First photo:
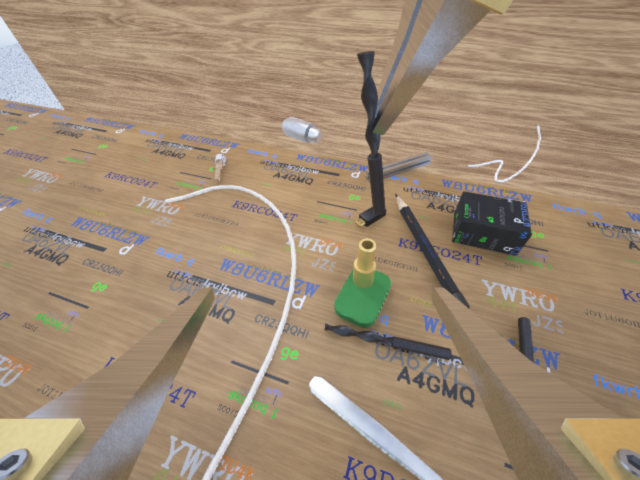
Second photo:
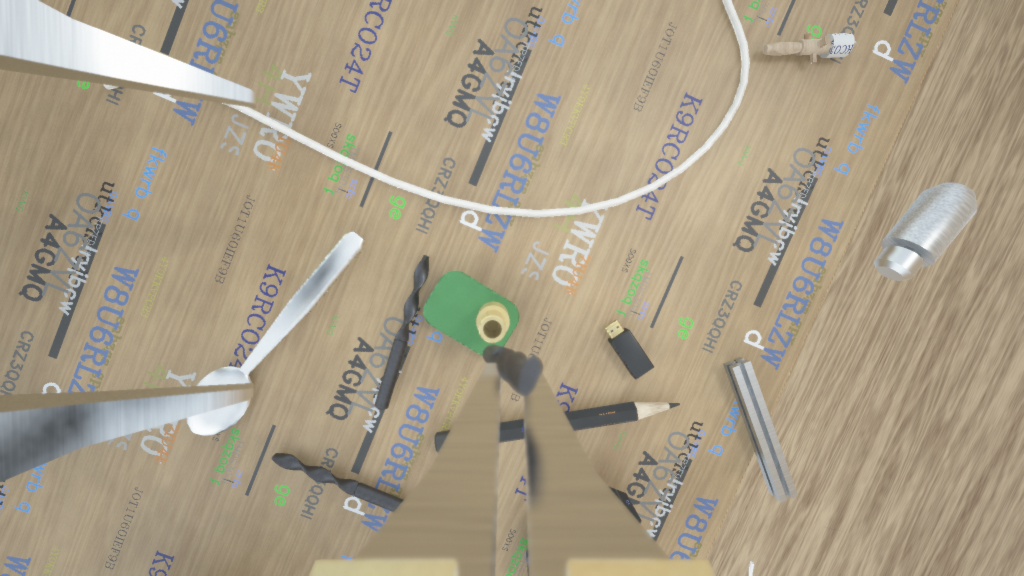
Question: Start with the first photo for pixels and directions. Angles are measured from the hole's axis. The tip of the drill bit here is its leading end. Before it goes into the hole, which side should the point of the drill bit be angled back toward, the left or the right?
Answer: It should be angled back toward the left.
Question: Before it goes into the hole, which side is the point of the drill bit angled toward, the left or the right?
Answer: It's angled toward the right.
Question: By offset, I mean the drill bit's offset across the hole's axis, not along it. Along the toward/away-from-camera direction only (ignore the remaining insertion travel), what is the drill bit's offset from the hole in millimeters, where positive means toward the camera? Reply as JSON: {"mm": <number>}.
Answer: {"mm": -1.6}
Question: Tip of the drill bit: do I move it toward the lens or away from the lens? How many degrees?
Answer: Away from the lens, 2°
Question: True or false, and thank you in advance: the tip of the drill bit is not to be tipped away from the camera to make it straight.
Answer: False
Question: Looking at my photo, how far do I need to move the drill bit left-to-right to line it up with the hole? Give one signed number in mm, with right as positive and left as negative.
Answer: -4.2 mm
